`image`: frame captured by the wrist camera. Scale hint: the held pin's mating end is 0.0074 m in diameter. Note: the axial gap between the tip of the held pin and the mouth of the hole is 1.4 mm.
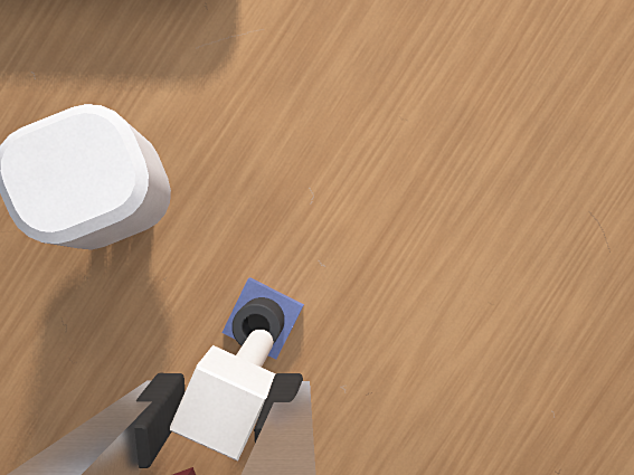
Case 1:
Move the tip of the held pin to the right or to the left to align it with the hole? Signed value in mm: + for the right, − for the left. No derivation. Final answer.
-2

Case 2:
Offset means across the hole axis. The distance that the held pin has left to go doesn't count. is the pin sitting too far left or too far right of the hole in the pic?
too far right

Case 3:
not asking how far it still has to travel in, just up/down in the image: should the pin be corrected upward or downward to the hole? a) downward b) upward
b

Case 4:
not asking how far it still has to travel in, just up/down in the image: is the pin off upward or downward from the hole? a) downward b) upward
a

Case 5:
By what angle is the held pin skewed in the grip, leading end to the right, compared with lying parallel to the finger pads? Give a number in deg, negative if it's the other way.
0

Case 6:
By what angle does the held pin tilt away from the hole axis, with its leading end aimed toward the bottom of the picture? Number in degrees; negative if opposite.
-4

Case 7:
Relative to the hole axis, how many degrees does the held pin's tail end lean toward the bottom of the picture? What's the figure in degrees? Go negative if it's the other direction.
+4

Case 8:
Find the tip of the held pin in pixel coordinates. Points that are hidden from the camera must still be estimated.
(261, 340)

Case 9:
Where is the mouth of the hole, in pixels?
(255, 327)

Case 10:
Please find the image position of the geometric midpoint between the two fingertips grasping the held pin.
(230, 391)

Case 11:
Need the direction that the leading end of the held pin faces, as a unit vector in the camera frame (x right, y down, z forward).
[0.04, -0.26, 0.96]

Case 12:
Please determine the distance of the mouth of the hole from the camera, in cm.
22.5 cm

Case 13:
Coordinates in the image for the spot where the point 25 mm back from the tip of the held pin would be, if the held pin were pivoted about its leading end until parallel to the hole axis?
(248, 359)

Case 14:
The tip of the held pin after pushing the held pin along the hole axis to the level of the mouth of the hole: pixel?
(261, 339)

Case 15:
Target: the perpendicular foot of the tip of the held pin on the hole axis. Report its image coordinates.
(255, 328)
